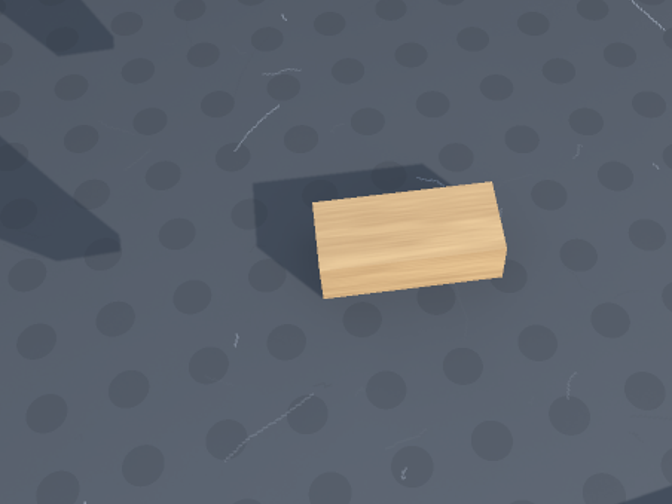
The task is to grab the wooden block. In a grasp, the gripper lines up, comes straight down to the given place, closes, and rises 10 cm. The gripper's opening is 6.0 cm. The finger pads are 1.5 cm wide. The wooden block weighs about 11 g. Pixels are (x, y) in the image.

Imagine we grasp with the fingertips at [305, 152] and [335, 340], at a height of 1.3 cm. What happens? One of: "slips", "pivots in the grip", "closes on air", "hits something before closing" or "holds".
holds
